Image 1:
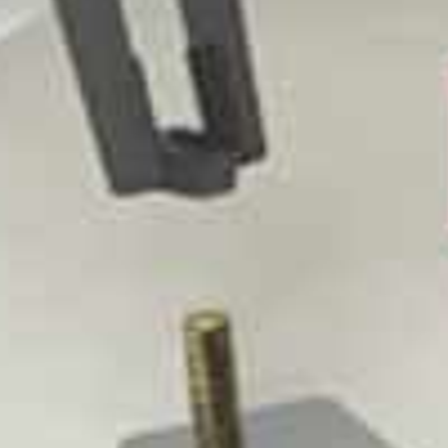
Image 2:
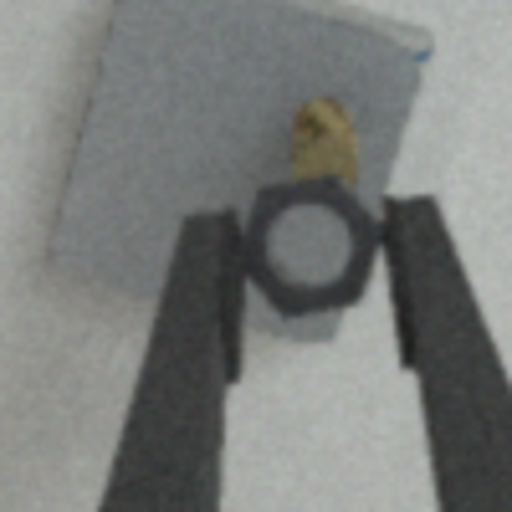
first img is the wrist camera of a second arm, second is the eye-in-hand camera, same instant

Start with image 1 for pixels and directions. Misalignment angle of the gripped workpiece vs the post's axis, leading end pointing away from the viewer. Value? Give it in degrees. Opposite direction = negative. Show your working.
If it were straight, the gripped workpiece would be seen about 77° from end-on
It's seen about 71° from end-on
Its tail end leans 77 - 71 = 6° toward the viewer, so its leading end points away from the viewer
Answer: 6
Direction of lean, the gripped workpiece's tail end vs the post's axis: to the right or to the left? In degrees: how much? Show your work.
Leading end at (187, 183)
10 mm back along its center line: (193, 141)
If it were straight, that would be at (183, 140)
The difference has a component of 9.7 px to the right
At about 4.48 px/mm, that's 9.7 / 4.48 = 2.2 mm
Its tail end leans asin(2.2 / 10) = 13° that way, so its leading end points to the left
Answer: 13° right
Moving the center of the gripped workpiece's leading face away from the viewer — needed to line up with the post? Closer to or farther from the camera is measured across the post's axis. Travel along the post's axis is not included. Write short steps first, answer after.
Leading end at (187, 183), post at (206, 317)
Gap along the axis ≈ 30.3 mm
Pushed straight on, it lands at (200, 310)
Its miss has a component of 7.5 px away from the viewer
Scale that way ≈ 1.41 px/mm
Offset = 7.5 / 1.41 = 5.3 mm
Answer: No
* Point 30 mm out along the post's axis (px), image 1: (194, 189)
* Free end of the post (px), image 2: (325, 169)
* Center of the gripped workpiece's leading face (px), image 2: (316, 243)
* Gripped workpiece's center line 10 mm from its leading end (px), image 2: (308, 246)
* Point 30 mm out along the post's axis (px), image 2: (328, 209)
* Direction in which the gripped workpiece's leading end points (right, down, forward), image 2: [0.14, -0.02, 0.99]
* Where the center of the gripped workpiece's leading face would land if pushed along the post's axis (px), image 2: (314, 199)
